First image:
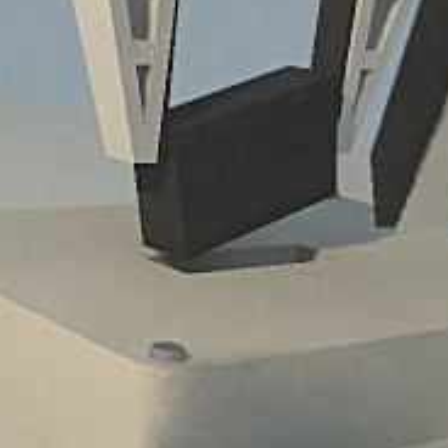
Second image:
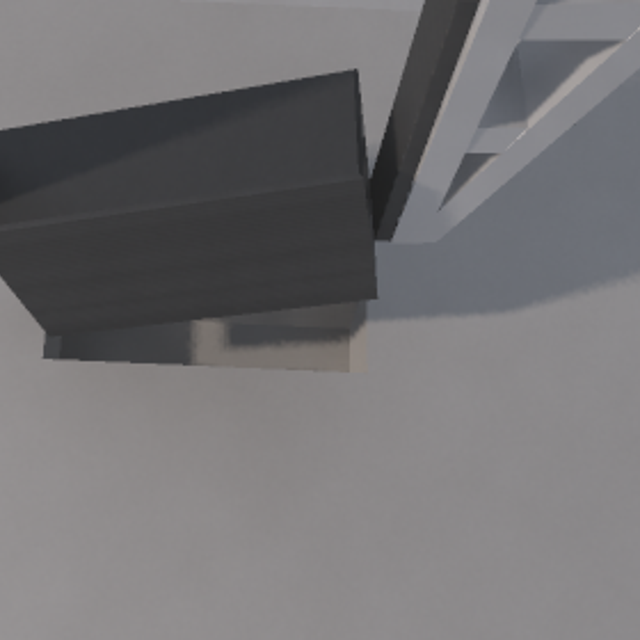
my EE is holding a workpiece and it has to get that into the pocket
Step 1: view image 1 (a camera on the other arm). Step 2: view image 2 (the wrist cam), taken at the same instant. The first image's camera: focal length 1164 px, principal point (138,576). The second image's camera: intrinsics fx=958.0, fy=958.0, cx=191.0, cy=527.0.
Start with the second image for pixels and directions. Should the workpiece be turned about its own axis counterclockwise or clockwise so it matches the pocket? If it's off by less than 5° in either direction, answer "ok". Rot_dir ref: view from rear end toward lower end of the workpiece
ok
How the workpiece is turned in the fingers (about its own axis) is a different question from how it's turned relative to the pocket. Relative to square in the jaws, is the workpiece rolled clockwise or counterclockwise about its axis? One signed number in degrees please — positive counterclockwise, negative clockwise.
-1
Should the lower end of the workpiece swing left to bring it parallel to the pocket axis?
yes
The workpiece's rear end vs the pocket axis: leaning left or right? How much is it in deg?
14° left
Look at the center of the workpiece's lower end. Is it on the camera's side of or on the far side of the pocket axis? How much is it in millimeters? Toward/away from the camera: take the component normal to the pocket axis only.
2 mm to the far side
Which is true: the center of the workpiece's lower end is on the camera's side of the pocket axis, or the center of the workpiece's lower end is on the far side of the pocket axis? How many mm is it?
2 mm to the far side
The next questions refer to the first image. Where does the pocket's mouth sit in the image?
(246,258)
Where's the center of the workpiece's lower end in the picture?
(242,220)
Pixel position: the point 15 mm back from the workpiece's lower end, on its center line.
(237,138)
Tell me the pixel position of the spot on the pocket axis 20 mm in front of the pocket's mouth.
(261,145)
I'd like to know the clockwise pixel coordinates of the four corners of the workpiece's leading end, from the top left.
(146,246), (292,184), (334,195), (186,260)
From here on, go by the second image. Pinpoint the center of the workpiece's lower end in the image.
(207,274)
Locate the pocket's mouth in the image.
(207,319)
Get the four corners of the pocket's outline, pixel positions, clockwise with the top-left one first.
(51,266), (366,280), (367,373), (42,358)
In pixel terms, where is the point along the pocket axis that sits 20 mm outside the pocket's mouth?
(212,223)
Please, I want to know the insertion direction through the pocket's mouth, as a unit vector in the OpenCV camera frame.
[-0.01, 0.28, 0.96]
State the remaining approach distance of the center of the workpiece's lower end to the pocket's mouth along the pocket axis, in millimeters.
6 mm
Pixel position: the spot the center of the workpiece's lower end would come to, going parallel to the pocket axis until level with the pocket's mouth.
(206,302)
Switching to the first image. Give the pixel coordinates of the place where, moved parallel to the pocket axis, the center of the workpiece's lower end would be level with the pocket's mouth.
(238,255)
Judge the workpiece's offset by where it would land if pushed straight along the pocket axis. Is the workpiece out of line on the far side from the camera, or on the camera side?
On the far side from the camera, 2 mm.
